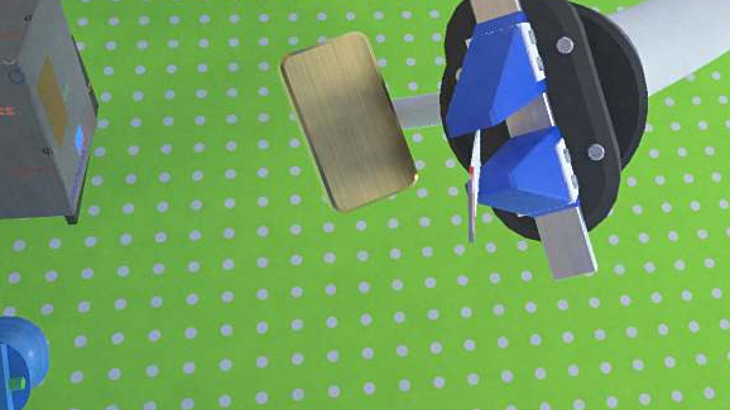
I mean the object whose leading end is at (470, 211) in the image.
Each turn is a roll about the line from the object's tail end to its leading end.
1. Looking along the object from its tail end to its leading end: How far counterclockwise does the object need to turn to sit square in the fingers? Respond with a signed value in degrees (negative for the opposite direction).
-16
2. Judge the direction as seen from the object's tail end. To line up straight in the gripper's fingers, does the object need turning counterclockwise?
no
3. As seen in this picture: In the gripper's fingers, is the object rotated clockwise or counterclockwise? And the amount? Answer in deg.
clockwise, 16 degrees
